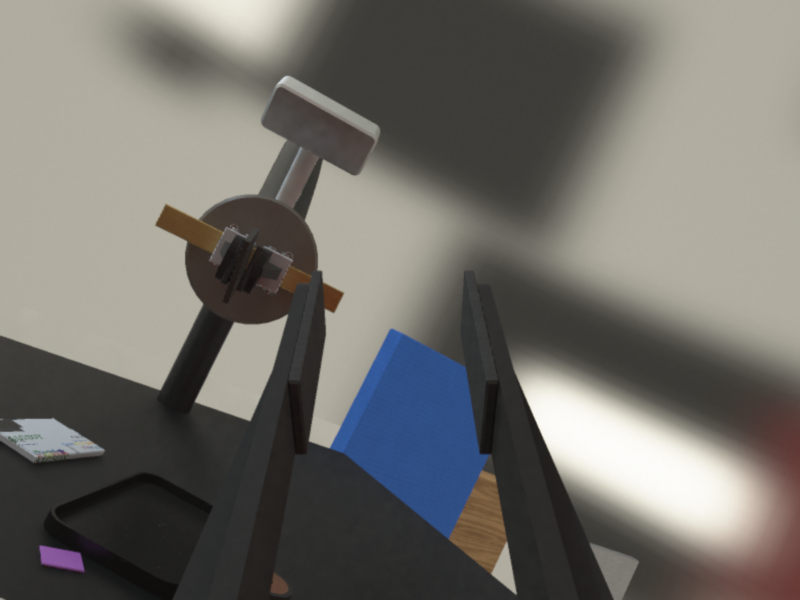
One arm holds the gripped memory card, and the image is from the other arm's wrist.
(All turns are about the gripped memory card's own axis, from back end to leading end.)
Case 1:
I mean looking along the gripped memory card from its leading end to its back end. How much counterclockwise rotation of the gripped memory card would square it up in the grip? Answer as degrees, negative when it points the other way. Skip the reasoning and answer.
-6
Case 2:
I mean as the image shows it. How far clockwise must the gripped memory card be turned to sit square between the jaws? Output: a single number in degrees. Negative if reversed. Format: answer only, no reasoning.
+6
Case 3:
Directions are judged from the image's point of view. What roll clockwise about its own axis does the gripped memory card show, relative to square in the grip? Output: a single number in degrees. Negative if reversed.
-6
